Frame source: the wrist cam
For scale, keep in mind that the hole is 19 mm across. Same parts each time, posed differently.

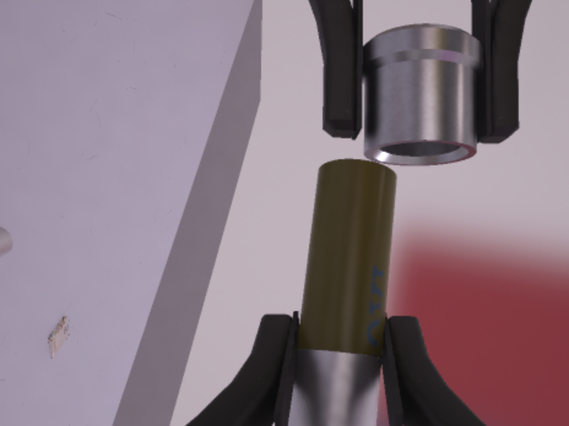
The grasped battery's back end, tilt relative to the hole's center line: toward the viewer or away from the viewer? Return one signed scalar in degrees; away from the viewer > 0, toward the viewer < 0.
-10
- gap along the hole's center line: 5.0 mm

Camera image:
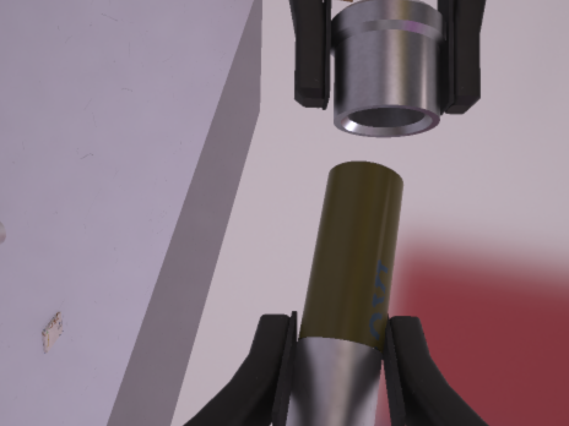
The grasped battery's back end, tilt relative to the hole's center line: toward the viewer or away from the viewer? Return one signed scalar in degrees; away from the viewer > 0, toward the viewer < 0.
-18
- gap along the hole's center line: 14.7 mm

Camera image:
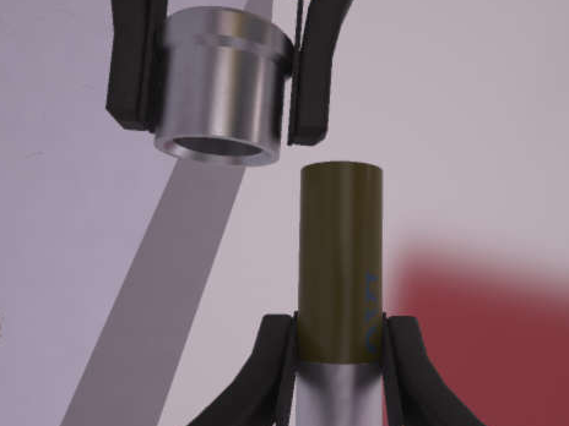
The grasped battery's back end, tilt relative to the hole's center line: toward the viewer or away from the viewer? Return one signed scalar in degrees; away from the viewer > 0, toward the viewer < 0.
0
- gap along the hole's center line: 0.6 mm

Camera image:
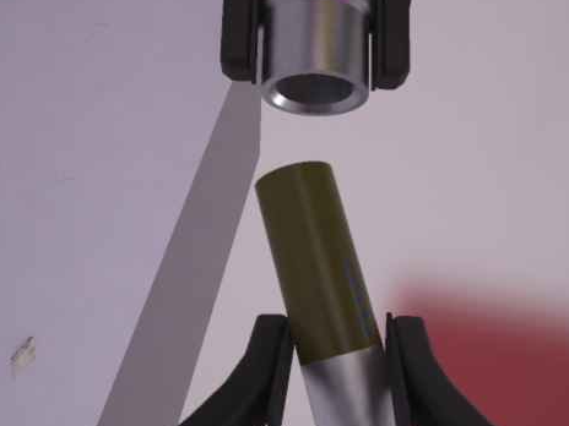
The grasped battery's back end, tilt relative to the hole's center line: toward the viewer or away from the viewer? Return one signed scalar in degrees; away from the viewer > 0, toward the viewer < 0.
-3
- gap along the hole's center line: 21.7 mm

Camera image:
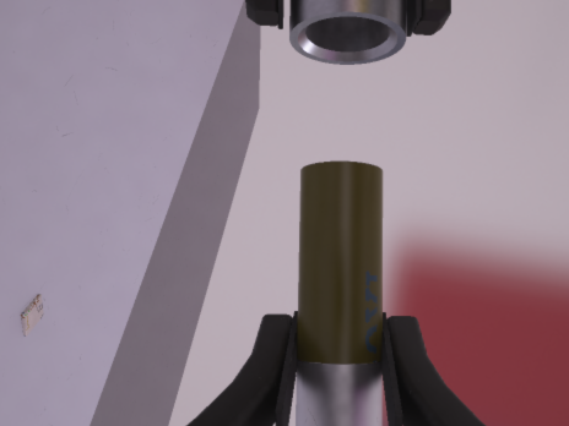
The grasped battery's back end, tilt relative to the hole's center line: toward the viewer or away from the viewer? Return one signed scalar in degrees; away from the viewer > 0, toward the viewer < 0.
0
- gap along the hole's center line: 29.0 mm

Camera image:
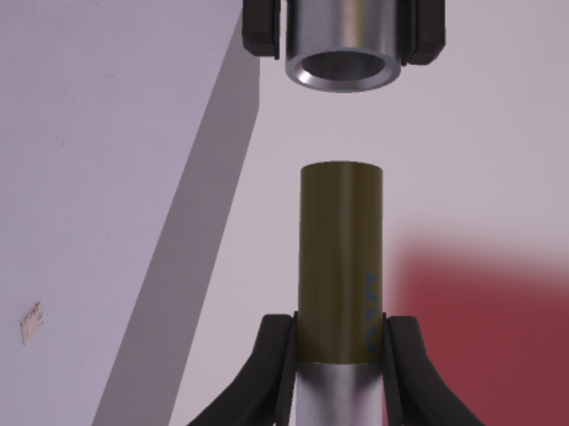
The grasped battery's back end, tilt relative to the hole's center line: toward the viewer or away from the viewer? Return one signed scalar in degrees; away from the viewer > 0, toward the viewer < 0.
0
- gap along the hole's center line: 22.5 mm

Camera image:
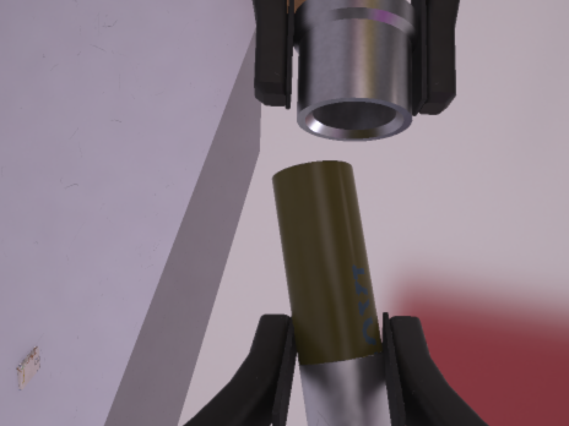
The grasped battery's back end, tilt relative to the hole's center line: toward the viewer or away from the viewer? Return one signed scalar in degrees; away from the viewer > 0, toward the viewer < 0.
2
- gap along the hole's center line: 11.7 mm

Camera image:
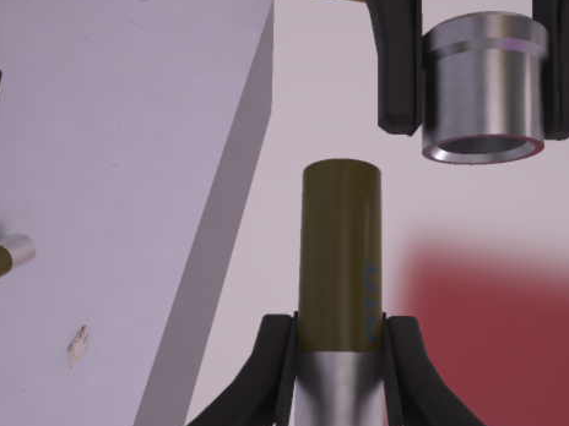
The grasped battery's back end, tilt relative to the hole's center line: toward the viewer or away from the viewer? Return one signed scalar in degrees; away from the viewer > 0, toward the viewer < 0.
-9
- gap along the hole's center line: 3.7 mm
